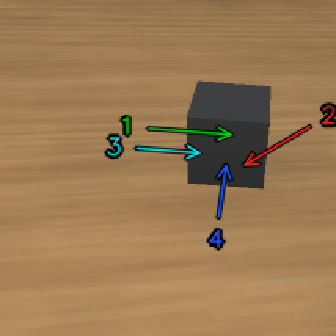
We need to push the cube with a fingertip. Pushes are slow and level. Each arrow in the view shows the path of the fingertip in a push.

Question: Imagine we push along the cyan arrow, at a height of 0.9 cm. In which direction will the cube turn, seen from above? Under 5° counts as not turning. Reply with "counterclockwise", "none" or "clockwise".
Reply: counterclockwise
